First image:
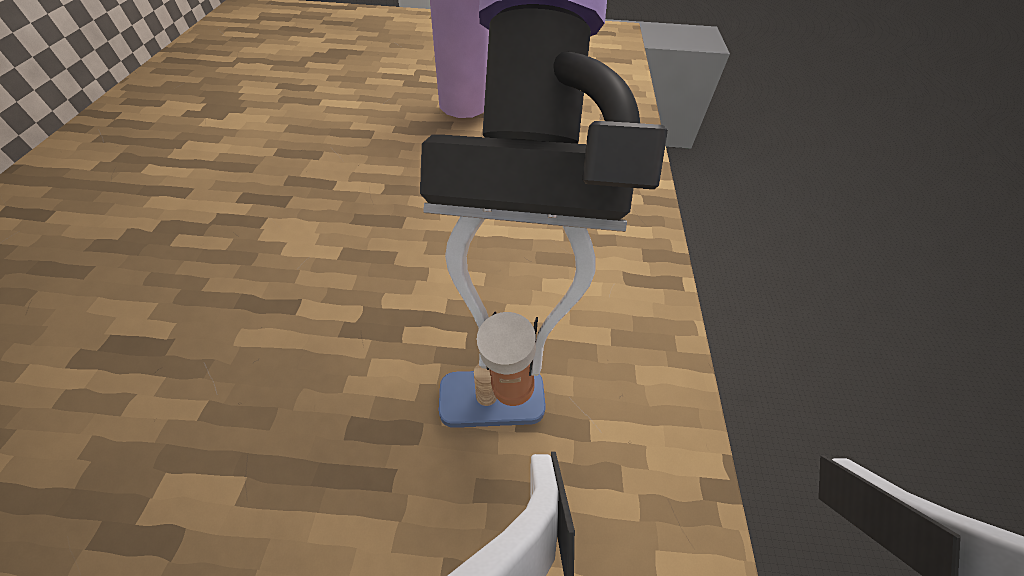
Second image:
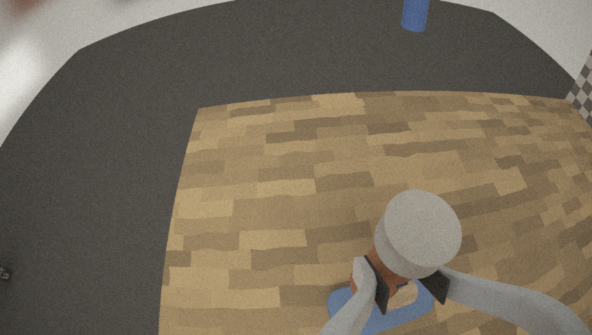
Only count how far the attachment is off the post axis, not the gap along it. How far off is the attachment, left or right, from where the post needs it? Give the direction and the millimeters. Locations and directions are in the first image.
19 mm right
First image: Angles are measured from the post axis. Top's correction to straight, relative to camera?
3° away from the camera.
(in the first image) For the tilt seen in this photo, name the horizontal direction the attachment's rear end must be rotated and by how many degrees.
Right, 5°
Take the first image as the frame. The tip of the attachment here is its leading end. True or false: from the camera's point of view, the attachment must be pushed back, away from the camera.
True
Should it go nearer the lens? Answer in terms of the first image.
No
